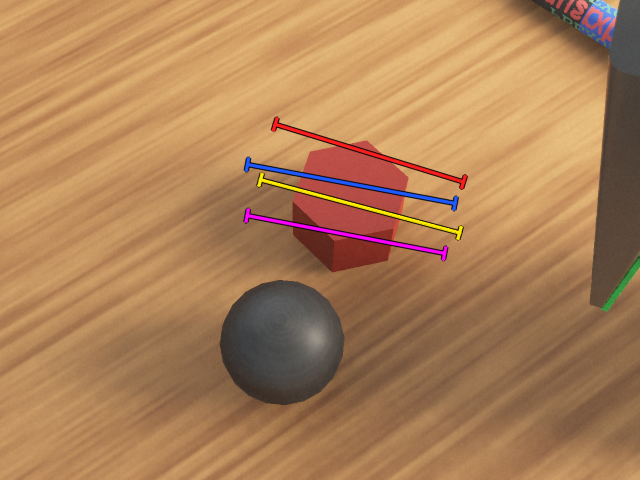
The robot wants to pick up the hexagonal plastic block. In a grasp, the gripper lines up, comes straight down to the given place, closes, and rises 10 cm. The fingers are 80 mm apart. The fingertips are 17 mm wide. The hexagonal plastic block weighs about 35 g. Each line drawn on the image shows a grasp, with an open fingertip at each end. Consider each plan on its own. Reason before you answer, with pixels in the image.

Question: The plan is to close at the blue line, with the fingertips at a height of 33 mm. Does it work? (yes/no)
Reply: Open fingertips: [247, 164] and [455, 203]
Way in: clear.
Between the pads: nothing. They close 5 mm short of it.
Answer: no

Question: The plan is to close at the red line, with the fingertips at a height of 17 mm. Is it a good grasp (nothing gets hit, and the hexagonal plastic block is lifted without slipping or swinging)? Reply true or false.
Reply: Open fingertips: [275, 124] and [463, 182]
Way in: clear.
The fingers overlap it by 12 mm from their tips.
They meet a corner or a slope.
That's too steep for friction to hold.
Answer: false
